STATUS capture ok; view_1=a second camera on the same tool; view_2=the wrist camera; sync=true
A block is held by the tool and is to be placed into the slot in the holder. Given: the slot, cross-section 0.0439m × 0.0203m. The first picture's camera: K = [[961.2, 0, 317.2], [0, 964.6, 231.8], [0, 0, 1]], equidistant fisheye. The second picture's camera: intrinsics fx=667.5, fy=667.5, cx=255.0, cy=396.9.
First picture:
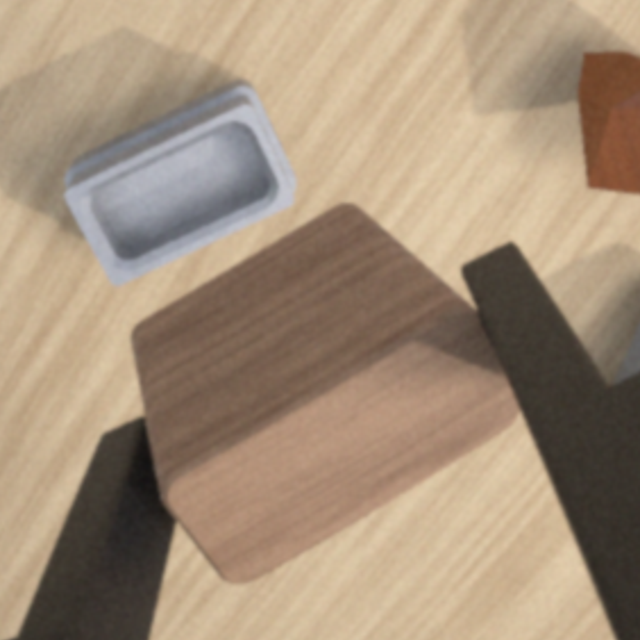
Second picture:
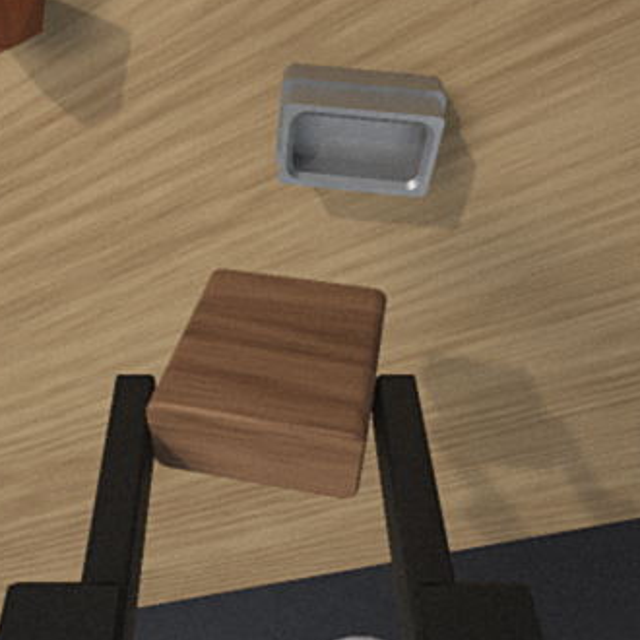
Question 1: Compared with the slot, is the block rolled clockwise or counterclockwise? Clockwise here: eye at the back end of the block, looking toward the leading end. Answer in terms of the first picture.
counterclockwise

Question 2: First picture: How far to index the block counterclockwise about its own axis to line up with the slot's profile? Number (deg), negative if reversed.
-3

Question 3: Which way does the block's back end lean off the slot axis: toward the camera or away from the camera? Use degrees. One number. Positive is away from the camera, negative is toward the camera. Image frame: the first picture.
-1

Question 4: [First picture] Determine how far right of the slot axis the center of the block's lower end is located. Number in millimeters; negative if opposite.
15.9

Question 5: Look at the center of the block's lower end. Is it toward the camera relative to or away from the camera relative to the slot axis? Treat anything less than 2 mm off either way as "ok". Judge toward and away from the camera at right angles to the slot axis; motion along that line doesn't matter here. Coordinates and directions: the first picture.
toward

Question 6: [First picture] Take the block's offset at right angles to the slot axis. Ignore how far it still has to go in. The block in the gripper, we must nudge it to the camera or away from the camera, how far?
Away from the camera, 5.4 mm.
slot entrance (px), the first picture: [179, 197]
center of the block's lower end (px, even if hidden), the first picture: [265, 309]
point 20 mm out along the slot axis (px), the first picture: [177, 221]
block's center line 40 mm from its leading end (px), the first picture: [331, 422]
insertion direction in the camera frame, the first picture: [-0.12, -0.31, 0.94]
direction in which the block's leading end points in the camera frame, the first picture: [-0.25, -0.28, 0.93]
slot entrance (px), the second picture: [357, 152]
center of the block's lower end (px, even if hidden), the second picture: [296, 309]
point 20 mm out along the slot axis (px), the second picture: [358, 182]
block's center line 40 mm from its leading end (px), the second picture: [261, 423]
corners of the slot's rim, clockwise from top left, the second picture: [296, 116], [430, 129], [416, 186], [290, 173]
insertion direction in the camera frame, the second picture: [0.09, -0.72, 0.69]
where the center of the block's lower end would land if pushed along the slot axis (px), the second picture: [308, 143]
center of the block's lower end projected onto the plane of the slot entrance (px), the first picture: [242, 173]
